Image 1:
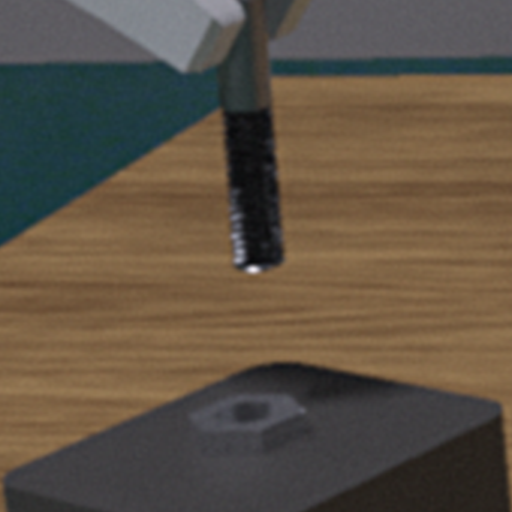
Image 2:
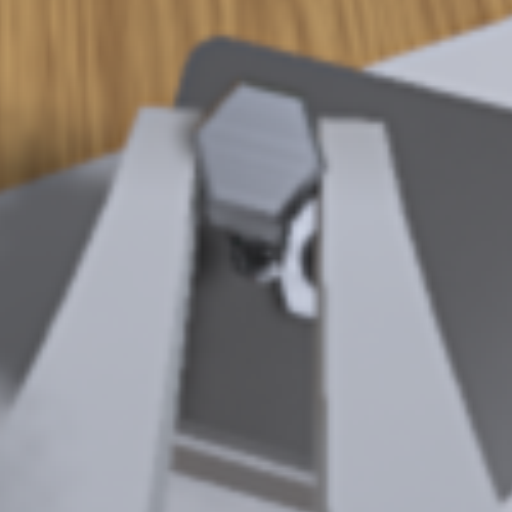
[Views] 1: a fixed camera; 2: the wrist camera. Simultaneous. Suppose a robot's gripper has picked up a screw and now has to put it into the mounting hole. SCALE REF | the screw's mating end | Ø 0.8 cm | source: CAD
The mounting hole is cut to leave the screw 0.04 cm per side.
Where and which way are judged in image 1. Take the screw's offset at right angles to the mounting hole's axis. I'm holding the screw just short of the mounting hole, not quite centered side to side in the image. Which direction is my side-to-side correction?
Leftward.
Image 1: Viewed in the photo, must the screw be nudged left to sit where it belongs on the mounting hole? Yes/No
Yes
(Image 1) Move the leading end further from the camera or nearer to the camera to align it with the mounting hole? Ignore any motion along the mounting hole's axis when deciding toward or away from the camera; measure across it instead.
Nearer
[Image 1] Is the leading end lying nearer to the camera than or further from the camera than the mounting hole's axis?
Further
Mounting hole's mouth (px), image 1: (245, 412)
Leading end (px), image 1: (259, 264)
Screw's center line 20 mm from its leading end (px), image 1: (248, 131)
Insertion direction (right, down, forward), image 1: [0.09, 0.99, 0.13]
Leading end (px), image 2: (259, 248)
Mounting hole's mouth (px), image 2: (330, 259)
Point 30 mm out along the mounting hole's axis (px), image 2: (343, 215)
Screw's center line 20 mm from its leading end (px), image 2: (258, 212)
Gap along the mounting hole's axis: 18.8 mm
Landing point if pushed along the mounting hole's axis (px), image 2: (258, 273)
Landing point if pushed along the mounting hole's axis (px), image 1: (272, 387)
